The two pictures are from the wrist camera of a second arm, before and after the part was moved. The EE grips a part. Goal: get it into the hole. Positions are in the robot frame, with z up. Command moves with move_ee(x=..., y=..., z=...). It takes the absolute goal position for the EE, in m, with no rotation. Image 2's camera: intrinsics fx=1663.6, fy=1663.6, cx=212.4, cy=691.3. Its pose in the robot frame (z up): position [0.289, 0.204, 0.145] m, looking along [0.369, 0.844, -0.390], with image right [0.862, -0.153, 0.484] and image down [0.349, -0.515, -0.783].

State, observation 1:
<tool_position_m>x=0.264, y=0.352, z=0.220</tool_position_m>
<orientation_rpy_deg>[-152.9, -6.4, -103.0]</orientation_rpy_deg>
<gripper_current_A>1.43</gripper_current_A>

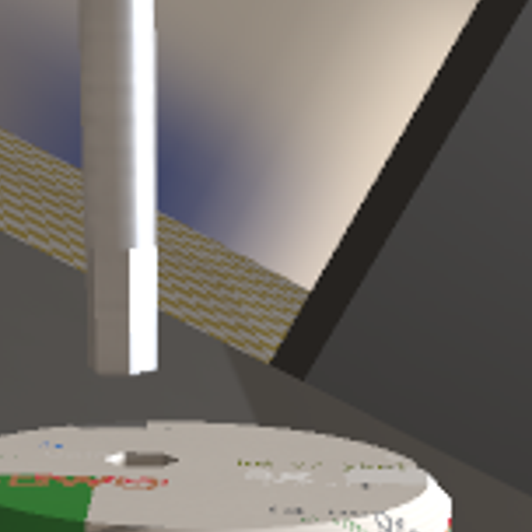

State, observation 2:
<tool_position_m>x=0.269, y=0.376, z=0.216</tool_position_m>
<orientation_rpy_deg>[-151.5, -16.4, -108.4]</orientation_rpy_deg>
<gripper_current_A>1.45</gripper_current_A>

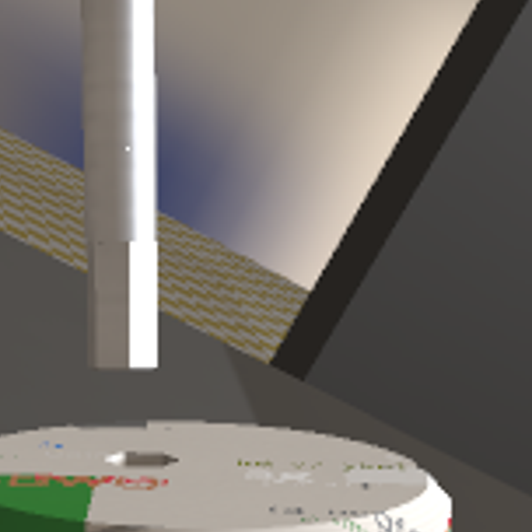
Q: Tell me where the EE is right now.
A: x=0.269, y=0.376, z=0.216
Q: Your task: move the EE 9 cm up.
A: move_ee(x=0.269, y=0.376, z=0.306)
